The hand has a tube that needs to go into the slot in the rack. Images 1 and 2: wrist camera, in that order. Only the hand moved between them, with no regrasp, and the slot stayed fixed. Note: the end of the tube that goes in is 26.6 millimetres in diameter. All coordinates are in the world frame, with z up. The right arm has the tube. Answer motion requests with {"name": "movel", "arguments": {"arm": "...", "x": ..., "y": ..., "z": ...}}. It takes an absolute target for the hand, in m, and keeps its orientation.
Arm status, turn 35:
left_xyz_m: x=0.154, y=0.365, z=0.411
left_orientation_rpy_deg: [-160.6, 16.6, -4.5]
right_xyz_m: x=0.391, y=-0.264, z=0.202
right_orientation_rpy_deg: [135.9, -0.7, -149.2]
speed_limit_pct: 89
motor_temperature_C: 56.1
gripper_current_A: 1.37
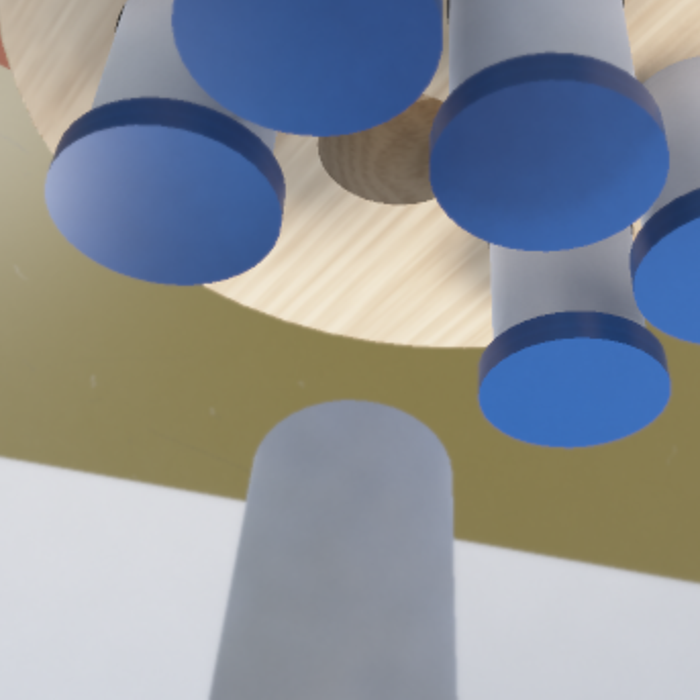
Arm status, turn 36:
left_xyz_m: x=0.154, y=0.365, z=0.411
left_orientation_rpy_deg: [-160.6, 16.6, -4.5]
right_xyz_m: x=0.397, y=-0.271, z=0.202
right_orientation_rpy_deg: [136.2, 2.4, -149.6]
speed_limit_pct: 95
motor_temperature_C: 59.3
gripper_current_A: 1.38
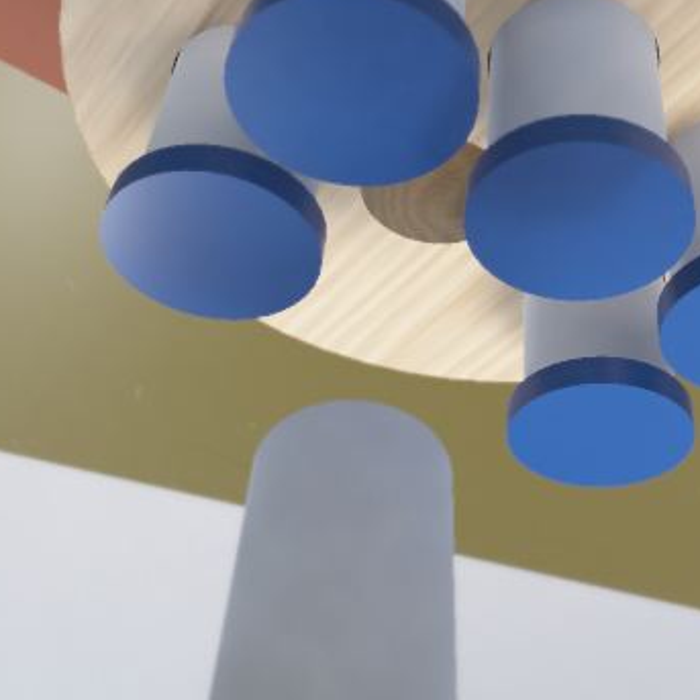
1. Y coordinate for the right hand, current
-0.271

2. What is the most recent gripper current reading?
1.38 A

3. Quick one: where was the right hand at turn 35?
x=0.391, y=-0.264, z=0.202

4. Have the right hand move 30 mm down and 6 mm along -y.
{"name": "movel", "arguments": {"arm": "right", "x": 0.397, "y": -0.277, "z": 0.172}}
